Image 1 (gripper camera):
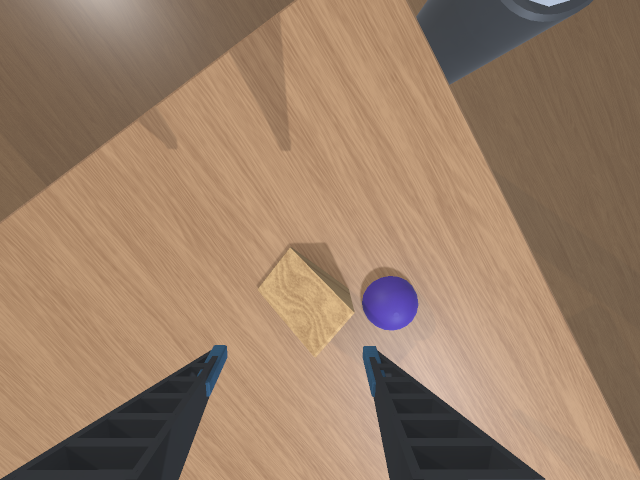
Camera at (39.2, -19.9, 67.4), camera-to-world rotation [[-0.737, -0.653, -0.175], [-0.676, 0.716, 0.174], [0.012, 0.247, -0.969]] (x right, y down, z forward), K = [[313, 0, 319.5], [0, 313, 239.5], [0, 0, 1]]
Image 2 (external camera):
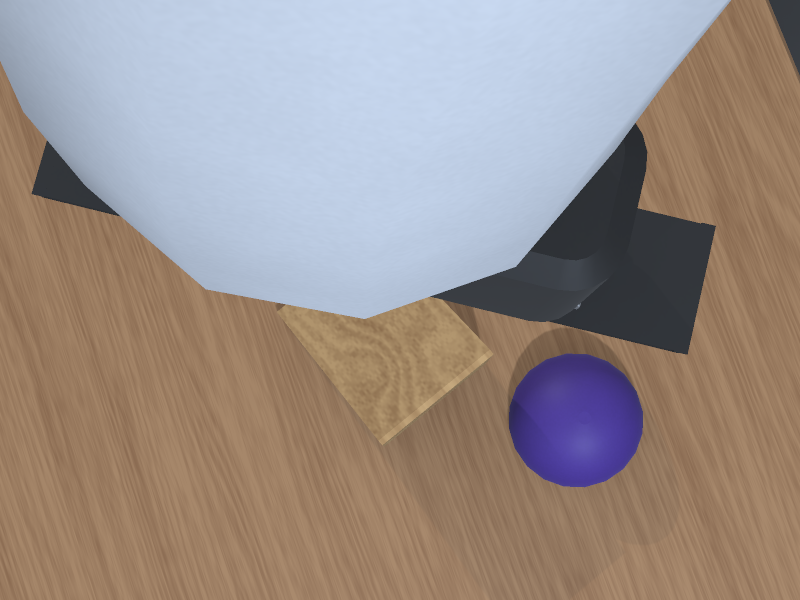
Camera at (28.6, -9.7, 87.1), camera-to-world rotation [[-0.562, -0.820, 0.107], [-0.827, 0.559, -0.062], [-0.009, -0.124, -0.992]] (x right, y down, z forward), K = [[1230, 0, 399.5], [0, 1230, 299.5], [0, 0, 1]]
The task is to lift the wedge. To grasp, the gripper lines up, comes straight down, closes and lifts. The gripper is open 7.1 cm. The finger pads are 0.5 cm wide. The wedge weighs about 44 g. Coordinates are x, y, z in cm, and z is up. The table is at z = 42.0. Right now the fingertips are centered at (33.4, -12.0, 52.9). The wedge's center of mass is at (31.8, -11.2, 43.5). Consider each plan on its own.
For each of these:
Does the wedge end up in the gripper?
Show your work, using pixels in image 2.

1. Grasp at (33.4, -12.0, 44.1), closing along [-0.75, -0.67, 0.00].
Open fingertips: (289, 279) and (485, 327)
Their height above the table: 2.1 cm
Way in: clear.
The fingers overlap it by 1.5 cm from their tips.
They meet a corner or a slope.
That's too steep for friction to hold.
Answer: No

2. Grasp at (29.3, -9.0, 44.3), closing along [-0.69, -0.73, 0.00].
Open fingertips: (283, 431) and (486, 464)
Their height above the table: 2.3 cm
Way in: clear.
The fingers overlap it by 2.1 cm from their tips.
They meet a corner or a slope.
That's too steep for friction to hold.
Answer: No
